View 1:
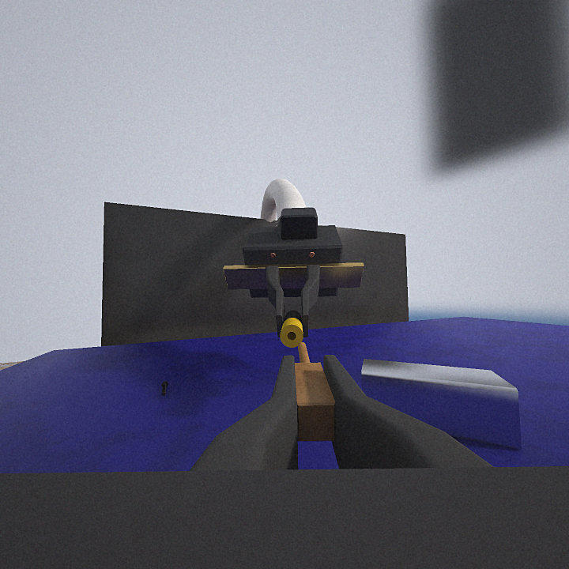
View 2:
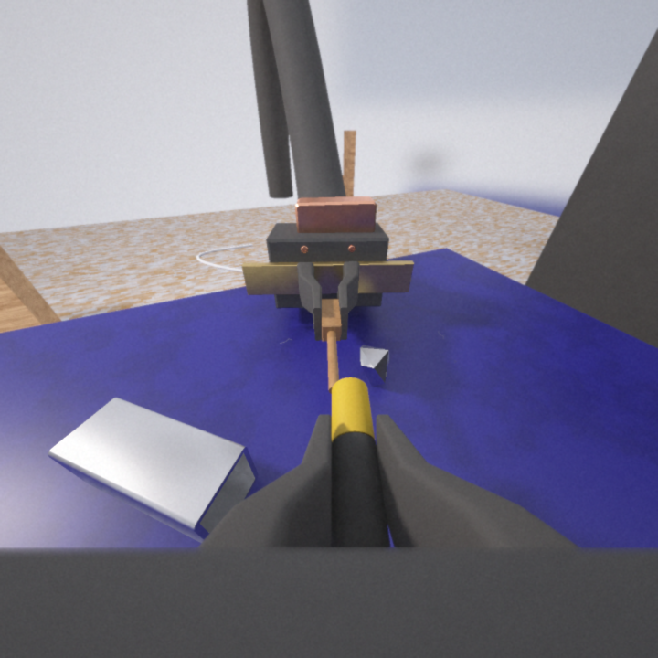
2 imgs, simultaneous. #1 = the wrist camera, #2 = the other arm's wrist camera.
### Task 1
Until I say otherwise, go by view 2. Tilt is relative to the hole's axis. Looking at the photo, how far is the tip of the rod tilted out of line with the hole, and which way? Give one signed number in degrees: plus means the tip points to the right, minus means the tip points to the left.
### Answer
2°
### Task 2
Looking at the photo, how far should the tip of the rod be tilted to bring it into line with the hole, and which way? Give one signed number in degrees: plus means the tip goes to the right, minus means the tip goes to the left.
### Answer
-2°
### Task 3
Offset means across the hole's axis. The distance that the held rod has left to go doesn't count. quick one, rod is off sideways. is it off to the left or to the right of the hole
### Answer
to the left
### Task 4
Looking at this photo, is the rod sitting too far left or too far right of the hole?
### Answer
It's sitting too far left.
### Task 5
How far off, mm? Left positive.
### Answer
6 mm
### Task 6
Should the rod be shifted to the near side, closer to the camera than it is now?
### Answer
Yes
